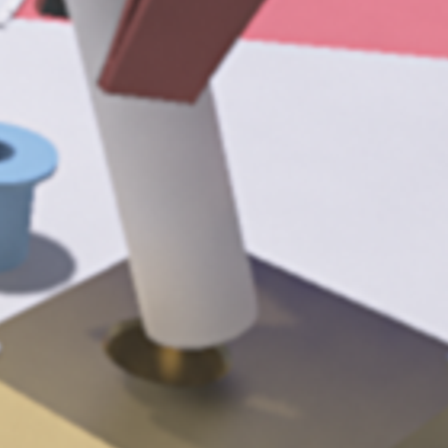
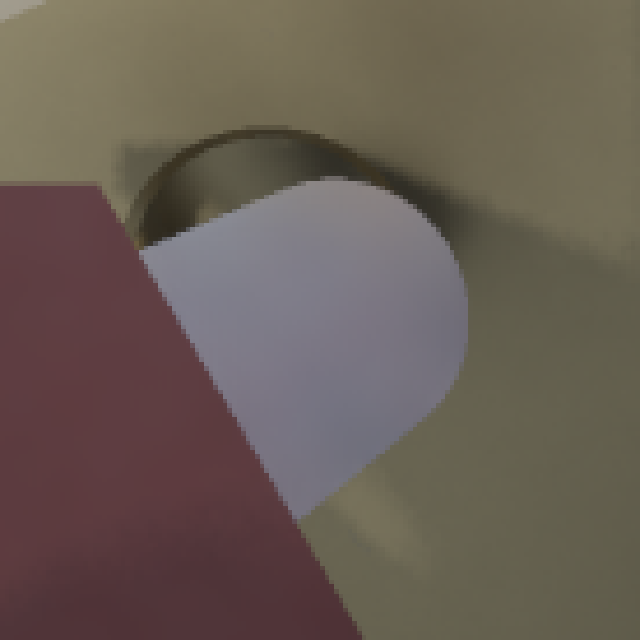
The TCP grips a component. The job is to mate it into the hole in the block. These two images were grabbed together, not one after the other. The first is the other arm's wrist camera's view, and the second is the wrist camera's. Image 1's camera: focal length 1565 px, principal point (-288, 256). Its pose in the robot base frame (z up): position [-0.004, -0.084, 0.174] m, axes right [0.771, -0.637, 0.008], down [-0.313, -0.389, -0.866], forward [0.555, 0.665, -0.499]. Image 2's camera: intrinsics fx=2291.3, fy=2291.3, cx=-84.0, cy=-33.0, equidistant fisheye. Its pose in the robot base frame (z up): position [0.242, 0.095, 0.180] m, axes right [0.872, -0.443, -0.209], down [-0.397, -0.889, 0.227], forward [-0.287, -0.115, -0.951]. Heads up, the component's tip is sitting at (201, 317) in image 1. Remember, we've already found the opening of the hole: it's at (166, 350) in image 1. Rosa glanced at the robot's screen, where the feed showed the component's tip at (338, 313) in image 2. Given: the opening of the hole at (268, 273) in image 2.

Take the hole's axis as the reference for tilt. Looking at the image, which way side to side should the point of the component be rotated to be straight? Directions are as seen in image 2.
Left

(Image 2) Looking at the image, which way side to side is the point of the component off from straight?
Right

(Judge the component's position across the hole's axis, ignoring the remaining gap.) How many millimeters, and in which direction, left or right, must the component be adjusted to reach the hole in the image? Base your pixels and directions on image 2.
5 mm, left

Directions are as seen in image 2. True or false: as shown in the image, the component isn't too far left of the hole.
True

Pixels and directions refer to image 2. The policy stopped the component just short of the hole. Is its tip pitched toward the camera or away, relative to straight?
Its tip is pitched away from the camera.
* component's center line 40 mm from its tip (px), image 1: (155, 115)
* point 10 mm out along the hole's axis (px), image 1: (175, 302)
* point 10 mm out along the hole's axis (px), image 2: (259, 324)
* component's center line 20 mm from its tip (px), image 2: (235, 375)
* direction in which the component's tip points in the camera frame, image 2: [0.49, -0.06, 0.87]
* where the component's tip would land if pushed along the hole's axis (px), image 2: (342, 281)
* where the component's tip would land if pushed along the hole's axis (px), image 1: (195, 347)

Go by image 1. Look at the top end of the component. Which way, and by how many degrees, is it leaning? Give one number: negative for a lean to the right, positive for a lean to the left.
+19°

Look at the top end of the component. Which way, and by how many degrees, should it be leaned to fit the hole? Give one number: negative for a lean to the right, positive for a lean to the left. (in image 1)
-19°
